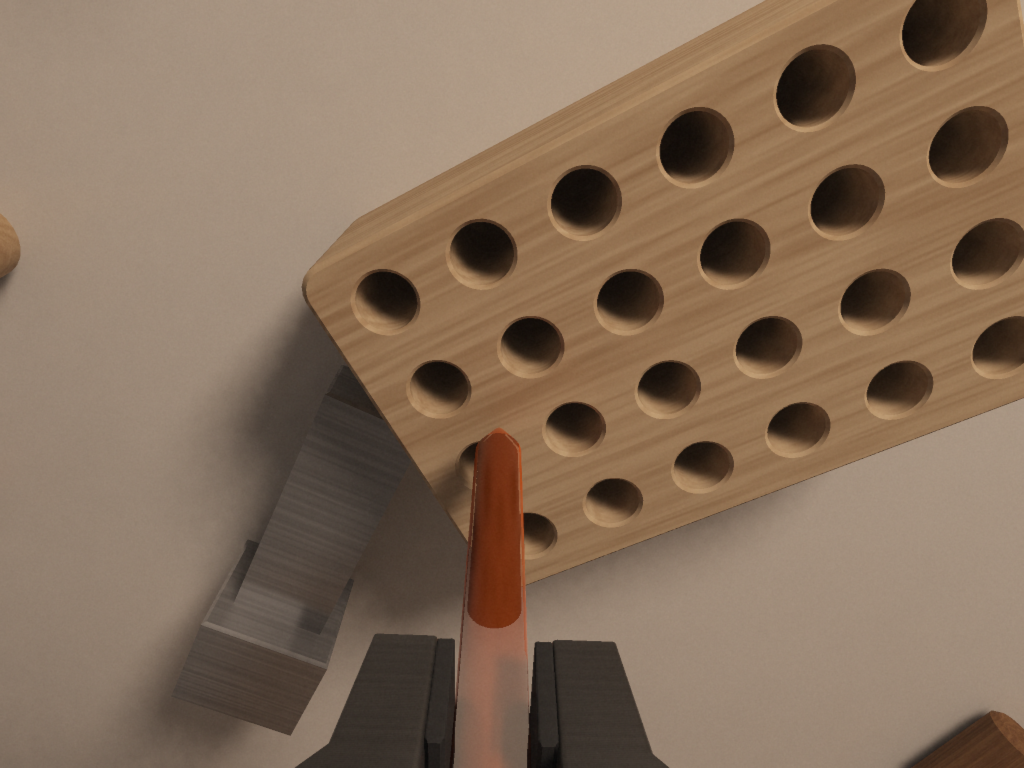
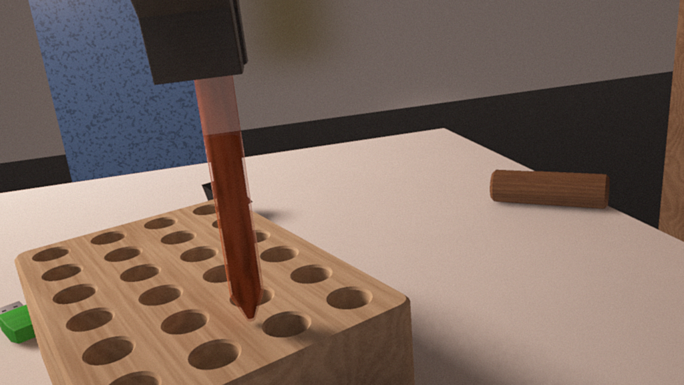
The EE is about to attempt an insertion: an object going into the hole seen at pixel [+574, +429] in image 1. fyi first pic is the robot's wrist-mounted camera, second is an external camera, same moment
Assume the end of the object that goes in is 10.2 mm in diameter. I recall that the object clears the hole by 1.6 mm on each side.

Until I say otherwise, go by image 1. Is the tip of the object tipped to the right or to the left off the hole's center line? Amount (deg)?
Left, 1 degree
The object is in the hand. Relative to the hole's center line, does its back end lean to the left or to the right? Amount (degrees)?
Right, 1 degree
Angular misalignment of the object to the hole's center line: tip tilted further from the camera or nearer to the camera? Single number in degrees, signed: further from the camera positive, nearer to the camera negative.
0
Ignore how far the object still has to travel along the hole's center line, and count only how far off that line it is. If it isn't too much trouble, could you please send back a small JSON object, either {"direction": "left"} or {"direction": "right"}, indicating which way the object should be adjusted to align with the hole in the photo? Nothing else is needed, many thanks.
{"direction": "right"}
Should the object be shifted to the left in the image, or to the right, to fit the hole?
It should be shifted to the right.
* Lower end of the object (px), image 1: (498, 432)
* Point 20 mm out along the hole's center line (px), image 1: (581, 477)
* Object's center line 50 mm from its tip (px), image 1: (495, 579)
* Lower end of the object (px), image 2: (251, 319)
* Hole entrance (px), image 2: (252, 296)
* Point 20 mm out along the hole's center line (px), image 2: (243, 241)
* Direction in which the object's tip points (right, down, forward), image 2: [0.09, 0.95, 0.31]
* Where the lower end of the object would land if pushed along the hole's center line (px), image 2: (251, 323)
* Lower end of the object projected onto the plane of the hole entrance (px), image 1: (499, 429)
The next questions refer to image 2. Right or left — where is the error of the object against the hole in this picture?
Left
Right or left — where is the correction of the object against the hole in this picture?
Right
